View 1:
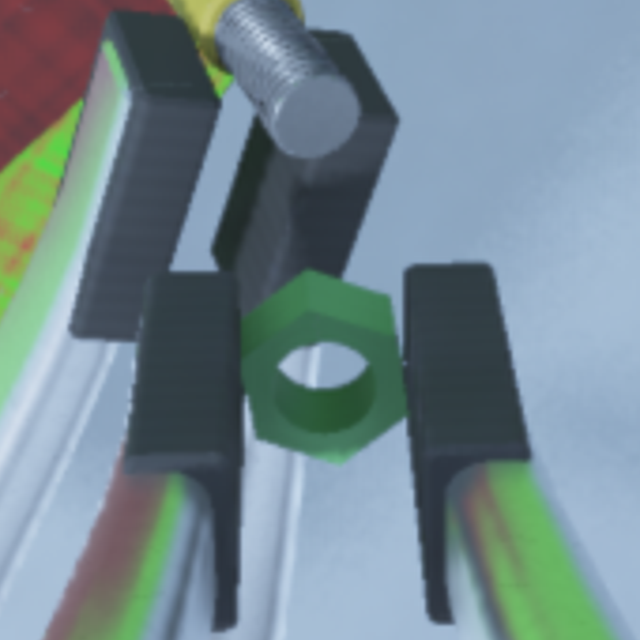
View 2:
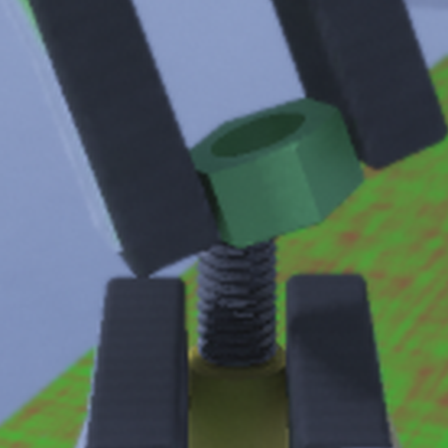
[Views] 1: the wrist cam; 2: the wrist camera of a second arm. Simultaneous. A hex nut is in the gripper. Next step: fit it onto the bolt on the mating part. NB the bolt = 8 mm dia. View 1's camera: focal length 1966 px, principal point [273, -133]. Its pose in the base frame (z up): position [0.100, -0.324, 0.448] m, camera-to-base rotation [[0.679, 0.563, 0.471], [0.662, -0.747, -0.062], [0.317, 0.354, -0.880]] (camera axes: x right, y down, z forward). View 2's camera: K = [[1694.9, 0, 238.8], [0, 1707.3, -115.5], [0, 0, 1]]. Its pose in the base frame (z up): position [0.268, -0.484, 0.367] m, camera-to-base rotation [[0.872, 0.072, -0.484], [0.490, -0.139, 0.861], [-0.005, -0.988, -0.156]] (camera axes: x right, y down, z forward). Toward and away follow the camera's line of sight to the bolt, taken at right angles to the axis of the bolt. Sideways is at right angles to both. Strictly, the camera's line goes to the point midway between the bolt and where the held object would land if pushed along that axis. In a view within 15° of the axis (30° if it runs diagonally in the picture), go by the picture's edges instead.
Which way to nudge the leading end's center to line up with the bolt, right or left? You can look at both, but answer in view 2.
Left

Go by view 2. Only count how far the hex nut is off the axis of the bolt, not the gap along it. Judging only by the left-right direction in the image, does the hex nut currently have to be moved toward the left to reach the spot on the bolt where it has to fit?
Yes

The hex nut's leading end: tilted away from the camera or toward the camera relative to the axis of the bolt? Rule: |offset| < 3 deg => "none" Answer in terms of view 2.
none

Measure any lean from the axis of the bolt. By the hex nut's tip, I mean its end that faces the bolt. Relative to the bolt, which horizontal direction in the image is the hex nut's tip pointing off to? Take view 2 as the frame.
Right

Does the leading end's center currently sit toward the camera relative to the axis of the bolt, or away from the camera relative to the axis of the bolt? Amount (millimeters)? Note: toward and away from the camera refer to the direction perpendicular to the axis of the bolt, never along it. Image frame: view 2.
Toward, 18.7 mm

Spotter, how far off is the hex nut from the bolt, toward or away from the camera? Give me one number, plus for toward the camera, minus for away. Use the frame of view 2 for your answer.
+18.7 mm
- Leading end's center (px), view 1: [322, 344]
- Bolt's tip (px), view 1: [316, 118]
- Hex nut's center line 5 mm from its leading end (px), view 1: [324, 376]
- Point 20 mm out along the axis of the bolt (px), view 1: [407, 245]
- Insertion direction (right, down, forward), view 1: [-0.32, -0.36, 0.88]
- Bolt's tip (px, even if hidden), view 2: [236, 184]
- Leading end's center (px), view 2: [284, 207]
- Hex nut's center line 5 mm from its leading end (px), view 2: [264, 153]
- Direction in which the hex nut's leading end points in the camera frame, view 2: [0.33, 0.93, 0.16]
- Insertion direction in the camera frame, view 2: [0.01, 0.99, 0.16]
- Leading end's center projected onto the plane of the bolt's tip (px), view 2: [284, 258]
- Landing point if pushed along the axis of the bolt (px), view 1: [305, 314]

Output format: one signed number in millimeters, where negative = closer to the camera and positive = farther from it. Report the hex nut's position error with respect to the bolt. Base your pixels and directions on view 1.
16.5
